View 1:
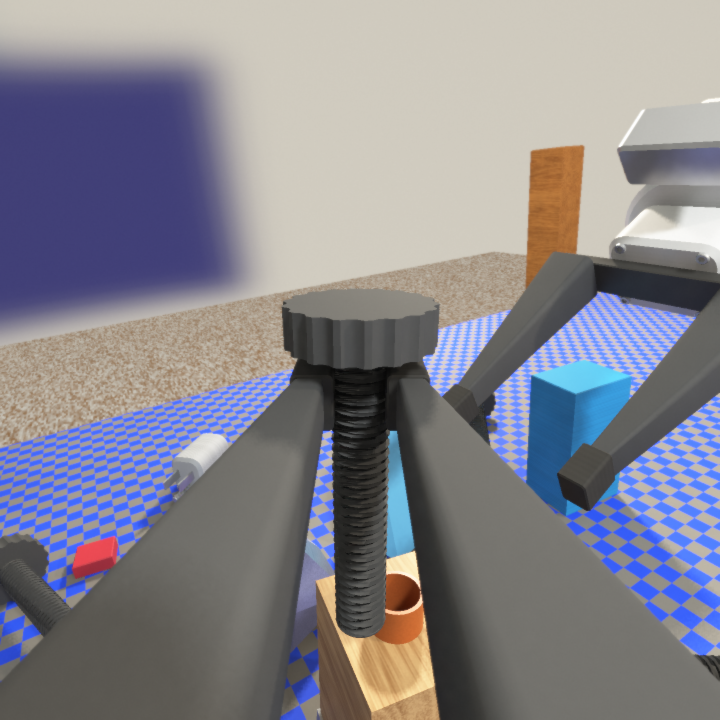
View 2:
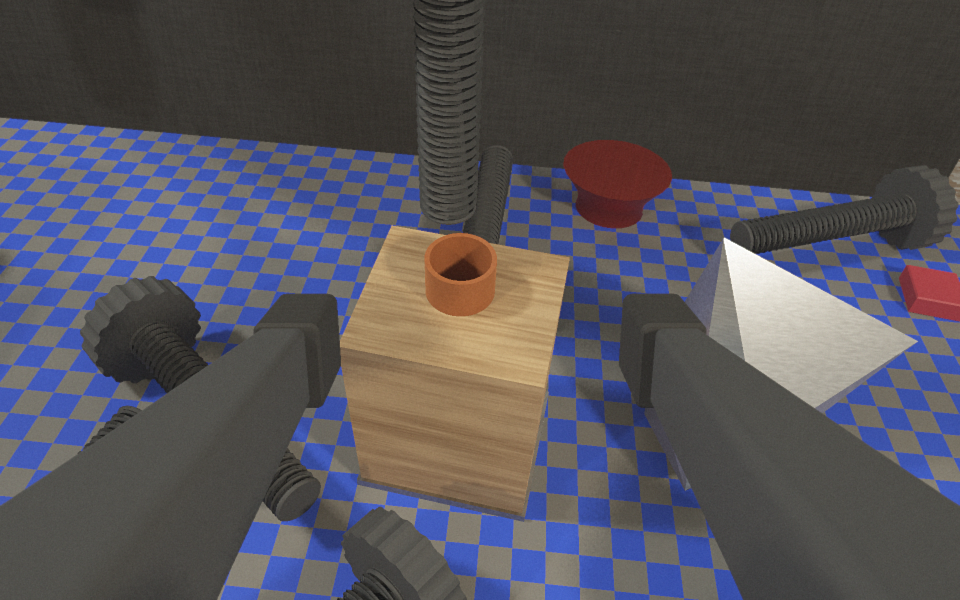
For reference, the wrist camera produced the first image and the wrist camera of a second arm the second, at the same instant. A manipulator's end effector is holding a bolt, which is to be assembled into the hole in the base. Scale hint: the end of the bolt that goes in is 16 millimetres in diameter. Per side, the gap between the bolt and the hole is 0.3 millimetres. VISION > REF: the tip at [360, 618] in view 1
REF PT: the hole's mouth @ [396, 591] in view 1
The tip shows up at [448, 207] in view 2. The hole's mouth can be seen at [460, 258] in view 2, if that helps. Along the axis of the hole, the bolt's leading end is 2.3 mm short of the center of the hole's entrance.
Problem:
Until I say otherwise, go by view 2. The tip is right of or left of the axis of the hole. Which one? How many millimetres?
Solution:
3.5 mm left
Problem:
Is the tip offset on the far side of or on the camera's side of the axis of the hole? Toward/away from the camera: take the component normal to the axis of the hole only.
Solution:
far side
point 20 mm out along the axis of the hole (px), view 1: [397, 542]
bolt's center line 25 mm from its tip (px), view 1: [360, 552]
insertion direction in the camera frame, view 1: [0.00, 0.95, 0.32]
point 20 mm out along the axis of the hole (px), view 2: [462, 199]
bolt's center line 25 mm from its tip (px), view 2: [448, 131]
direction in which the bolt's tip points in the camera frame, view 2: [-0.04, 0.66, 0.75]
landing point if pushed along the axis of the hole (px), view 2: [448, 213]
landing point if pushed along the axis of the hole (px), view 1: [360, 623]
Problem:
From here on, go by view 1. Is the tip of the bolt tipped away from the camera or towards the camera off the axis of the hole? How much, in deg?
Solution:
0°
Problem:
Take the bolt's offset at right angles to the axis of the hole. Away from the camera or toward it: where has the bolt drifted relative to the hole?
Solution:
Toward it
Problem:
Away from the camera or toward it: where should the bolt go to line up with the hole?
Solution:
Away from it
